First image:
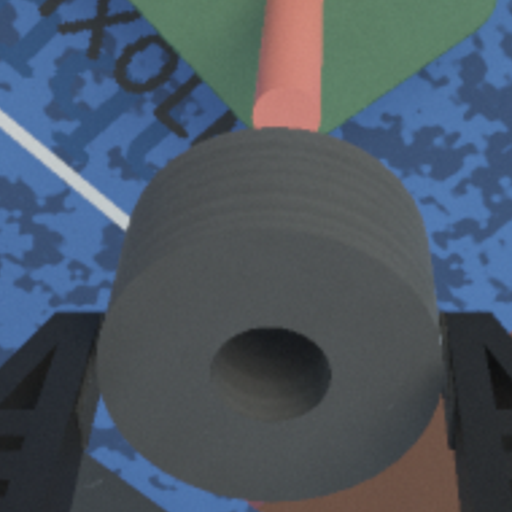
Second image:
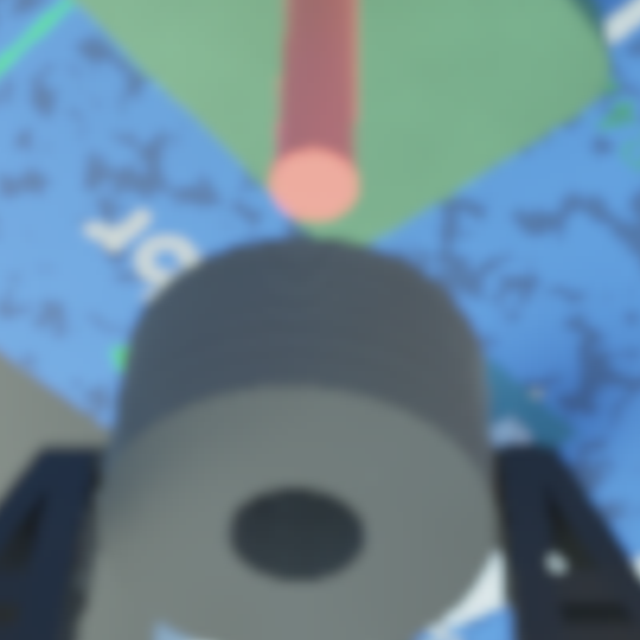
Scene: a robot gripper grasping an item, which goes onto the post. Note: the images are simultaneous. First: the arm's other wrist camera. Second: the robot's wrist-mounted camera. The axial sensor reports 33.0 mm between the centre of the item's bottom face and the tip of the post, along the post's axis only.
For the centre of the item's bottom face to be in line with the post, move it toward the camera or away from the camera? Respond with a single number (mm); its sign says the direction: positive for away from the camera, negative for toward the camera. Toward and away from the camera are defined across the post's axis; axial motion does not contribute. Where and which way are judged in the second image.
1

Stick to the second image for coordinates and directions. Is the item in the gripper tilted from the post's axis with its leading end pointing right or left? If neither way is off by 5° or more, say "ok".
ok
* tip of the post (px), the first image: (286, 117)
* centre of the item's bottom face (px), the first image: (277, 259)
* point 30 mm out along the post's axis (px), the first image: (277, 237)
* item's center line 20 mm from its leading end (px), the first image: (270, 371)
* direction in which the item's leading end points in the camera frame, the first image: [-0.01, -0.50, 0.87]
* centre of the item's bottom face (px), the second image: (305, 377)
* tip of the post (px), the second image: (314, 185)
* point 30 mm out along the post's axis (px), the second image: (306, 364)
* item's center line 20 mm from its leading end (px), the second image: (297, 530)
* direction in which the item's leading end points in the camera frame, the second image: [0.00, -0.64, 0.77]
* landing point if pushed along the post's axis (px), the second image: (313, 178)
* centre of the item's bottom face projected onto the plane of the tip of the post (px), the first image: (286, 123)
